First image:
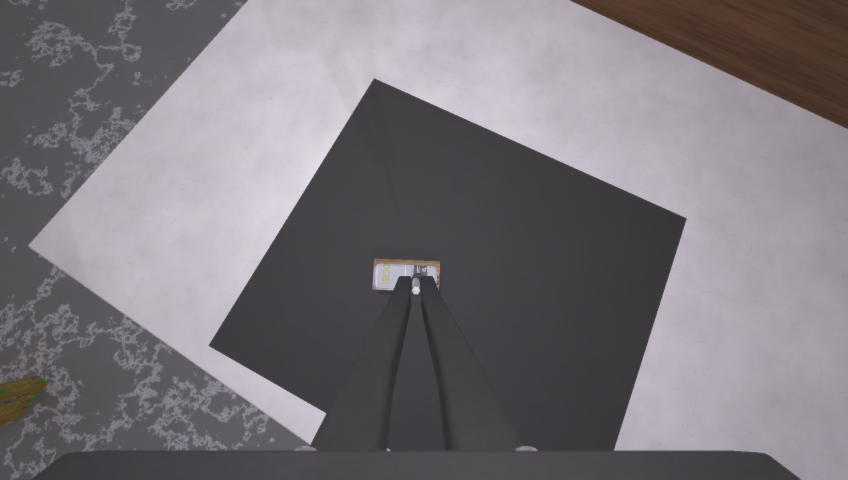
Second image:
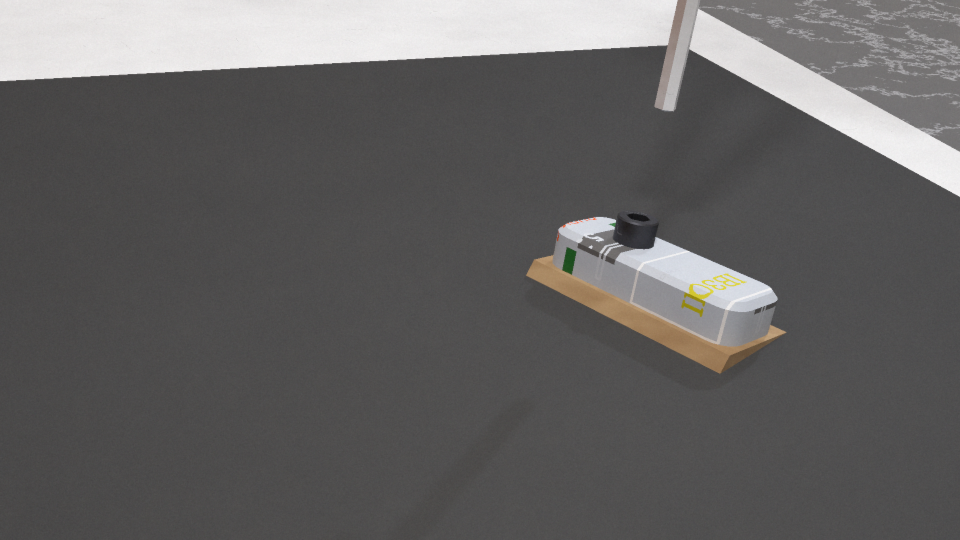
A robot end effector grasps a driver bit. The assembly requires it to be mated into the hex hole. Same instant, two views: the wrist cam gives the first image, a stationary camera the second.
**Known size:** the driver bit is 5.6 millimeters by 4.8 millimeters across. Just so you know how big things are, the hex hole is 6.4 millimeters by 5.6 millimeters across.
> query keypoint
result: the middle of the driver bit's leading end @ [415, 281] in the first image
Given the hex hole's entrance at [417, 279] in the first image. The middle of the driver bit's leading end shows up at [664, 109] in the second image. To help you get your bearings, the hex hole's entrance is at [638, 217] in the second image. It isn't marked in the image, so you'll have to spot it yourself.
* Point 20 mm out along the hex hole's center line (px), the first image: [418, 282]
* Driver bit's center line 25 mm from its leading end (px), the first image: [415, 285]
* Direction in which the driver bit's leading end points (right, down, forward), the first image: [0.00, 0.06, 1.00]
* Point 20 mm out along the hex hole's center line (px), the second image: [654, 143]
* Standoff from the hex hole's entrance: 29.4 mm
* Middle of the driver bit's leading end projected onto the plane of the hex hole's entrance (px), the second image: [639, 220]
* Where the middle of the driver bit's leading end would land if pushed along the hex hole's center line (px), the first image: [415, 277]
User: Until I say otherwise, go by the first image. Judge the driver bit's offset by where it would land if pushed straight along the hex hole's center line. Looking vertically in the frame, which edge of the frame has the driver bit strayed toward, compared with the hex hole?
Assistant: The top edge
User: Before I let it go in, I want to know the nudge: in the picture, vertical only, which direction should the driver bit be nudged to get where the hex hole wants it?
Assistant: Down
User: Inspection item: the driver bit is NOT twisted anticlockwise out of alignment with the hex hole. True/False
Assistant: False
